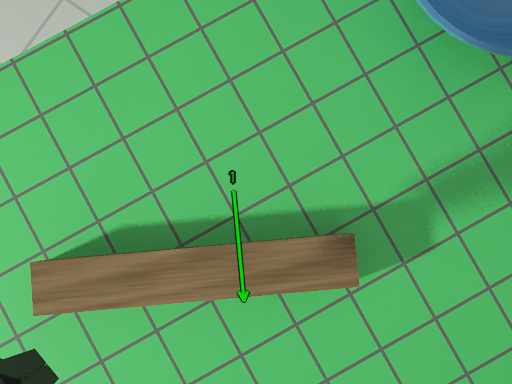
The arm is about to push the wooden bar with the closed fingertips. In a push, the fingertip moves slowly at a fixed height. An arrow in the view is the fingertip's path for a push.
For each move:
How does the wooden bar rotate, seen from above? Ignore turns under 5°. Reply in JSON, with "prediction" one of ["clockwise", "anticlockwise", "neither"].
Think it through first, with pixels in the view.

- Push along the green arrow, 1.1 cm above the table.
Center of mass: (197, 272)
Path: (233, 191) to (244, 300)
Looking along the push, its line passes 2.3 cm left of the center of mass.
Pushing on the left turns it clockwise.
Answer: {"prediction": "clockwise"}
